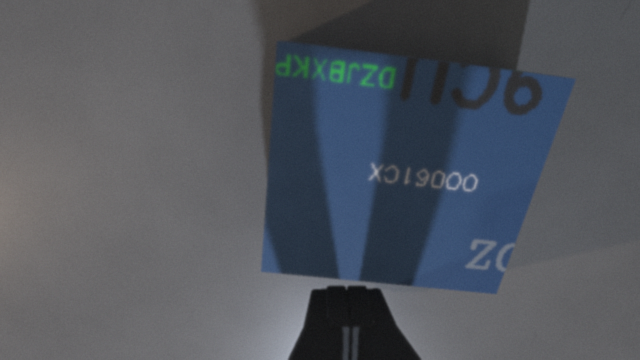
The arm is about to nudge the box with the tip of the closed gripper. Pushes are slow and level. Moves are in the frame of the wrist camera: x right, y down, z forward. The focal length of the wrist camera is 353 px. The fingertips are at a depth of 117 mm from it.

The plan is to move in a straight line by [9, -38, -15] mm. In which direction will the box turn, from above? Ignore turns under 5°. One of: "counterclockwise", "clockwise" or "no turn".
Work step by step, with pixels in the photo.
The push goes from [345, 311] to [379, 201].
In the photo, it goes mostly up.
The center of mass is at [392, 168].
The push's line passes through the center of mass.
Pushing up, through the center of mass, slides it with almost no turn.
Answer: no turn

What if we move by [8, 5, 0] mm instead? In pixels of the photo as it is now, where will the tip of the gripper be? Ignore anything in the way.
[369, 327]

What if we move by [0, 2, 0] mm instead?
[345, 319]
